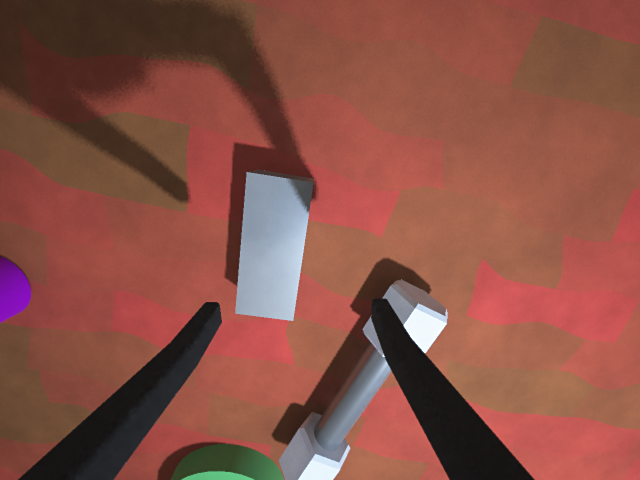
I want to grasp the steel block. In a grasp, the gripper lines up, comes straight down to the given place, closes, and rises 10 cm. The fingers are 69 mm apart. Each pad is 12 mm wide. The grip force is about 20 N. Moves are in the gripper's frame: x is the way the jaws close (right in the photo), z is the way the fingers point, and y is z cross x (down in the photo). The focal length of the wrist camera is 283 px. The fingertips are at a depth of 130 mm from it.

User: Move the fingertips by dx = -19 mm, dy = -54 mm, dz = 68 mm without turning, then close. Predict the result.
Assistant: It swings in the fingers, since they grip too far from its center of mass.

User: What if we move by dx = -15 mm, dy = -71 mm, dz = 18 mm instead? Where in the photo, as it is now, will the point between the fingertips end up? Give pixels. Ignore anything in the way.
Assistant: (260, 151)

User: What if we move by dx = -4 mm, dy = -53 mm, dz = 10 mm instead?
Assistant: (283, 192)

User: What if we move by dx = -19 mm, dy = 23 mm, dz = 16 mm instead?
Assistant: (264, 334)

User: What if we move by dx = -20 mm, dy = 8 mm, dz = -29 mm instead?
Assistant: (238, 375)
